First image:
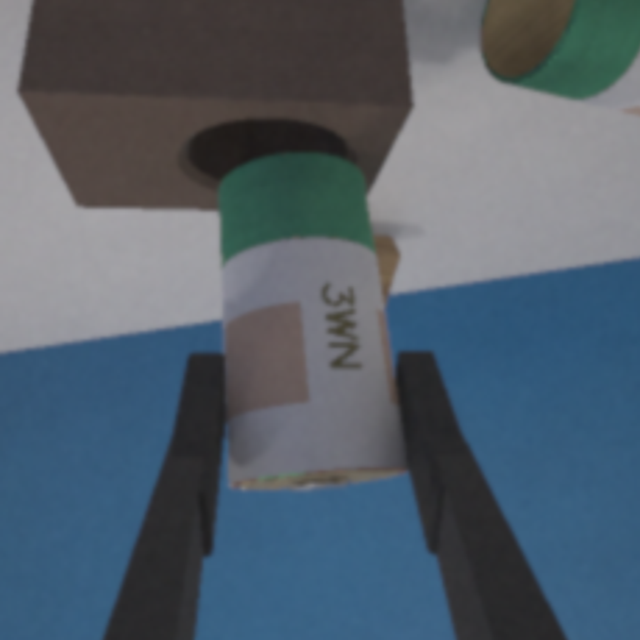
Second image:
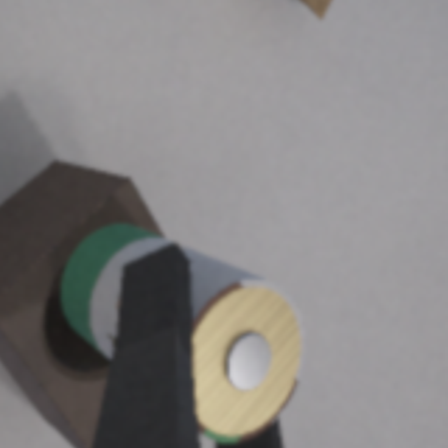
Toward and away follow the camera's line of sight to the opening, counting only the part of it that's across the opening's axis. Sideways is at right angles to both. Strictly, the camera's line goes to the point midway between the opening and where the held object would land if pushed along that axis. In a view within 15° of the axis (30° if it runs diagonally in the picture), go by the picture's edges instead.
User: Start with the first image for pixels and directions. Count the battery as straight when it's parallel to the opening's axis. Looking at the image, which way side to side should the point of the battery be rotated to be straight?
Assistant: Right
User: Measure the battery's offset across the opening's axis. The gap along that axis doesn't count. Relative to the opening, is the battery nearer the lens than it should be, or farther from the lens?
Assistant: Farther
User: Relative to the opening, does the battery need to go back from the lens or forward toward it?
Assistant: Forward toward the lens, 7.2 mm.
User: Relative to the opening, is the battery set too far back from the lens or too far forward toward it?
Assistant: Too far back from the lens, 7.2 mm.
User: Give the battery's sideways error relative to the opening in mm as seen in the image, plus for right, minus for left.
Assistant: +5.3 mm
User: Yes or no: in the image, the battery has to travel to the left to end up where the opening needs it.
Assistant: Yes
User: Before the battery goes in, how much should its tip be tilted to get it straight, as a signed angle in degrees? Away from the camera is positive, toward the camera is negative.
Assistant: -4°
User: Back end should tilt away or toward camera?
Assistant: away
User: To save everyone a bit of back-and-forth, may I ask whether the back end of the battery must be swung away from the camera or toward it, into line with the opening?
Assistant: Away
